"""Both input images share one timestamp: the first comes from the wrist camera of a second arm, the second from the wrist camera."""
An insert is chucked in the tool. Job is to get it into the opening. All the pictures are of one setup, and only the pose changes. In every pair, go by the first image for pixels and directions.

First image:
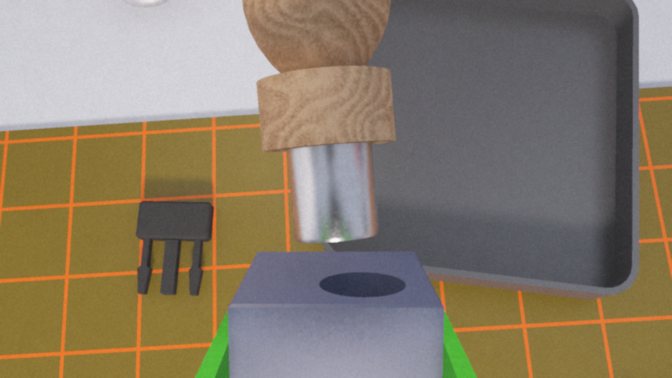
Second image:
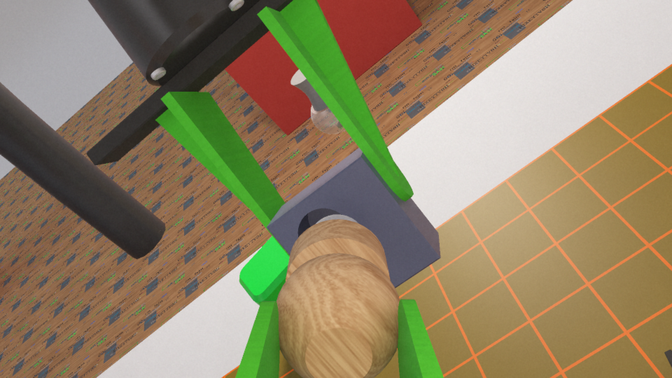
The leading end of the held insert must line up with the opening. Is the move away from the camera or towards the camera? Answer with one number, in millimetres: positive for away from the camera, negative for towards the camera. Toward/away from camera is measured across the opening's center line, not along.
-1.8
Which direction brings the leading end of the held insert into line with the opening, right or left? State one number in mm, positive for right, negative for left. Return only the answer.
5.1
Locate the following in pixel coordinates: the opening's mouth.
(362,283)
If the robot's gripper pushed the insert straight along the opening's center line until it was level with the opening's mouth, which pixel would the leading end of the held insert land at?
(337,281)
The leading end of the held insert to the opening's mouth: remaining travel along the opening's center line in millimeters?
9.1 mm

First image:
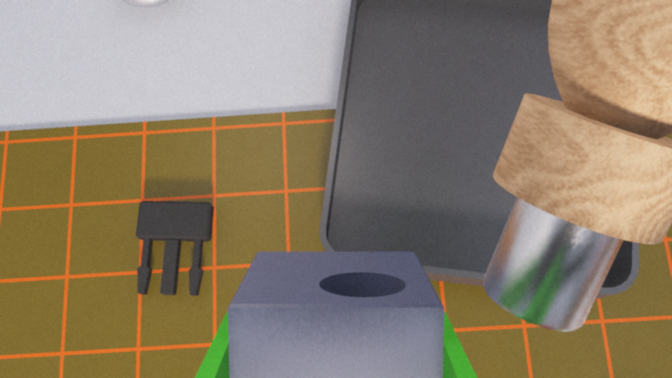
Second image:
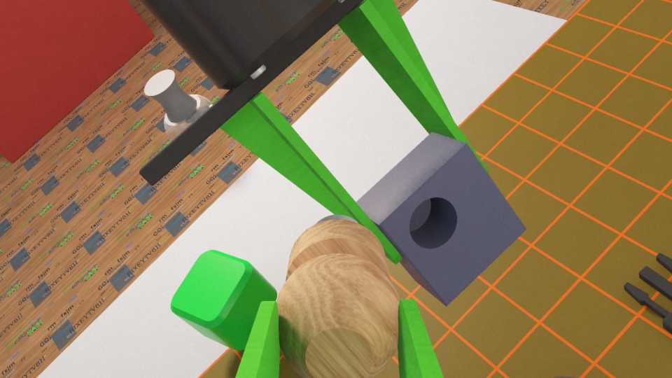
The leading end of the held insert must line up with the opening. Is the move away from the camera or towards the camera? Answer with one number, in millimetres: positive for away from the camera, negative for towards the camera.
15.8
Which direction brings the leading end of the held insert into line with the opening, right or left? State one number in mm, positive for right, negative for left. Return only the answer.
-30.2
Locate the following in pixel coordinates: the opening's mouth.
(362,283)
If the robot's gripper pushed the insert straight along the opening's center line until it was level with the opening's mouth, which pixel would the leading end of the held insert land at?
(530,319)
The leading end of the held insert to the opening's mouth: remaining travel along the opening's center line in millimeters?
2.8 mm
